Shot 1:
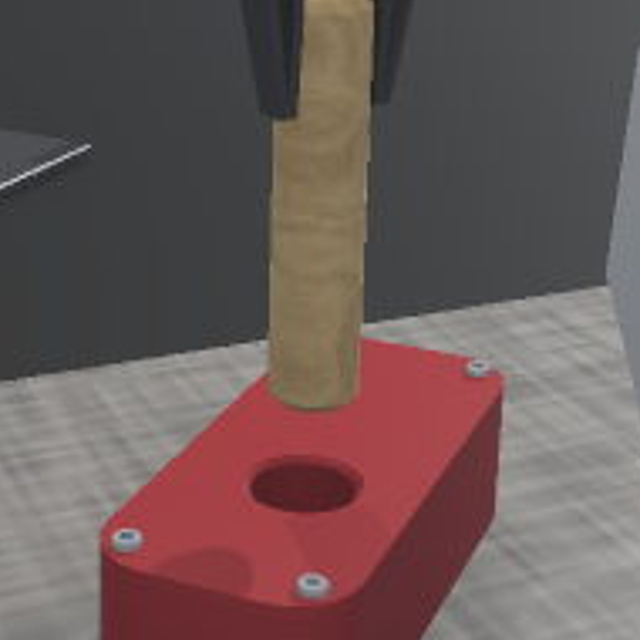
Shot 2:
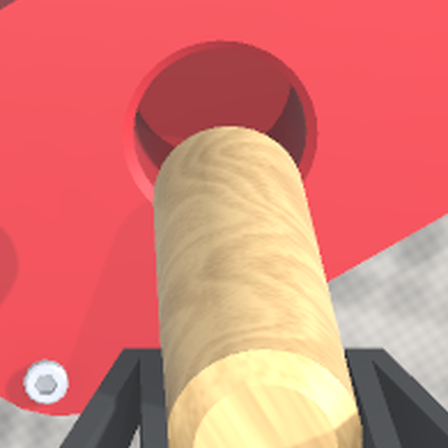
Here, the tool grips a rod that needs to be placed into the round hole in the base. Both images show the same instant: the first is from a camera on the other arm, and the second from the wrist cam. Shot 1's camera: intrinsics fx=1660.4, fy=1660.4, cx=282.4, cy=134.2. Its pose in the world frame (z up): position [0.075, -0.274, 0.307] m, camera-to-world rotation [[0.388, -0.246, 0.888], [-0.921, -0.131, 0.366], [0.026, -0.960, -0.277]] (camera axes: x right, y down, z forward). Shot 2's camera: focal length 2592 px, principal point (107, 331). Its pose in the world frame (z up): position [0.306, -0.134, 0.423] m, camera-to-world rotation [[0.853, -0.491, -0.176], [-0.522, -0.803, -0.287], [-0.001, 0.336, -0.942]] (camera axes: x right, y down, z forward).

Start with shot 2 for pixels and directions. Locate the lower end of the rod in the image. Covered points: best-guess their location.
(227, 193)

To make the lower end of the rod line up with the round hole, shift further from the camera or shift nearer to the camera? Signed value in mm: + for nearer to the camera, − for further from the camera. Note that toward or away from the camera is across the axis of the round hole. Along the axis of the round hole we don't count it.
1.4

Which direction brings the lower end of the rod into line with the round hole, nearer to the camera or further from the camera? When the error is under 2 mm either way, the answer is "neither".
neither

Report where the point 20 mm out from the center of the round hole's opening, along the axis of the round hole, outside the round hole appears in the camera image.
(229, 197)

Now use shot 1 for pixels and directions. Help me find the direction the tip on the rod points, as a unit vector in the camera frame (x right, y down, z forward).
[-0.03, 0.96, 0.28]

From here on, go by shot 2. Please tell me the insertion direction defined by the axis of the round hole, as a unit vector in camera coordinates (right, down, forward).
[0.00, -0.34, 0.94]

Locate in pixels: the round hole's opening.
(220, 136)

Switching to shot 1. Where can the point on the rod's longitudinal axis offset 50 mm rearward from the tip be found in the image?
(323, 63)

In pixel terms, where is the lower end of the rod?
(312, 398)

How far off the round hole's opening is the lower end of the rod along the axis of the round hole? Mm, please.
14.1 mm

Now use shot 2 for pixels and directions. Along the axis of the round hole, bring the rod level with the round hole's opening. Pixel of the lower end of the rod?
(221, 150)

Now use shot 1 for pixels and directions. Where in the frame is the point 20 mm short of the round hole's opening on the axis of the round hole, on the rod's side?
(307, 357)

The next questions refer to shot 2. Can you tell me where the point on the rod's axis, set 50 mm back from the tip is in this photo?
(257, 398)

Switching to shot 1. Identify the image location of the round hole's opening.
(303, 482)

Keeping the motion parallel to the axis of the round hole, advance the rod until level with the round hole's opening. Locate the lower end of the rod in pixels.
(309, 486)

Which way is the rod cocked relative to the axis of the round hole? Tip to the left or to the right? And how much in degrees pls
0 degrees

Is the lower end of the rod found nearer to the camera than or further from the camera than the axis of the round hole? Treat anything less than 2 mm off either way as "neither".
neither

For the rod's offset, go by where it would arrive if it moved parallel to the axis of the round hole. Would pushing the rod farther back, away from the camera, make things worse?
No
